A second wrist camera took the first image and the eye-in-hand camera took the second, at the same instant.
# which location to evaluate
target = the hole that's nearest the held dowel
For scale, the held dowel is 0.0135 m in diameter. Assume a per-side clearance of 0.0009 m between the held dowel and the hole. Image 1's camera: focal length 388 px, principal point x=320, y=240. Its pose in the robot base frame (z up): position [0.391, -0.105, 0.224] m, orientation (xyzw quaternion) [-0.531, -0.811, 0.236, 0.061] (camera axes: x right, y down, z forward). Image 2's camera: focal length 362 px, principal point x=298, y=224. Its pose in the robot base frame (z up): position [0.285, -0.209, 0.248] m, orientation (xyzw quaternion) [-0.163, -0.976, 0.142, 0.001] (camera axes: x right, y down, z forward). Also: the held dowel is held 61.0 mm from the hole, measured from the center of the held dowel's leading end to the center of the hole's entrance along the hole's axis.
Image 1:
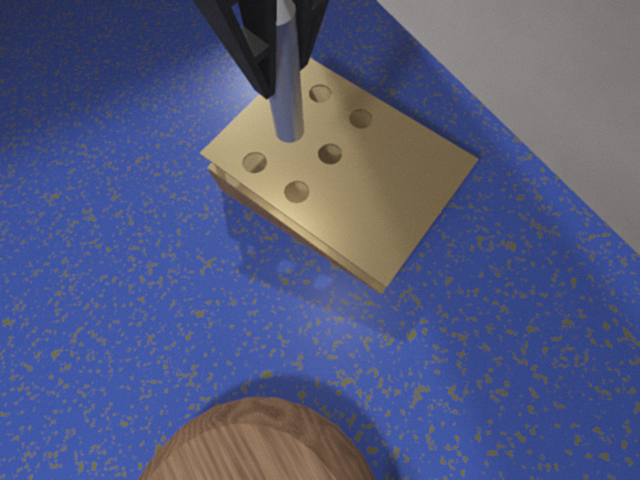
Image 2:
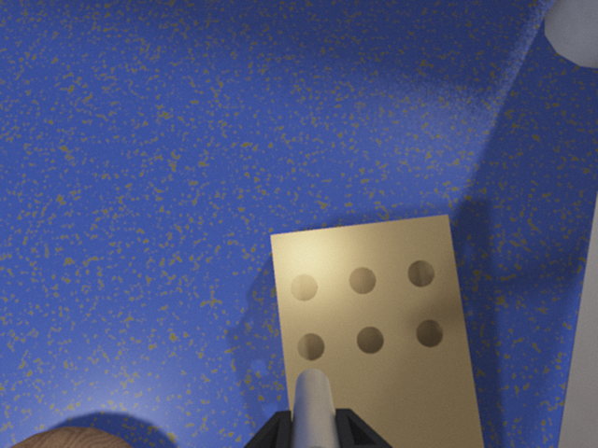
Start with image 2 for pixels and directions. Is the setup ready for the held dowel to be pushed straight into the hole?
Yes. It's lined up and straight, so push it straight in.
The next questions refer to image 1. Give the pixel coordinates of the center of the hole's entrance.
x=296, y=191
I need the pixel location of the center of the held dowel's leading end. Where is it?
x=289, y=130
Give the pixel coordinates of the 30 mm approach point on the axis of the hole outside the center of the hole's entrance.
x=293, y=165
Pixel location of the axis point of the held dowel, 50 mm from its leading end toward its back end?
x=277, y=38
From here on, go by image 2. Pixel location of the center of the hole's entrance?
x=311, y=347
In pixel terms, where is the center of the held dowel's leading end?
x=312, y=386
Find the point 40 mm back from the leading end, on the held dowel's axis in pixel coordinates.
x=314, y=434
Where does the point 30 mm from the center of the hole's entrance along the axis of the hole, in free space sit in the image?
x=311, y=362
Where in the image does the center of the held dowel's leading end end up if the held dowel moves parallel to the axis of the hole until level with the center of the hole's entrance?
x=311, y=347
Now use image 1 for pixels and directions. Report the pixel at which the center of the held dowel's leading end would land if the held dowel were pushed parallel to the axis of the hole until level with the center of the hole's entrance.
x=297, y=192
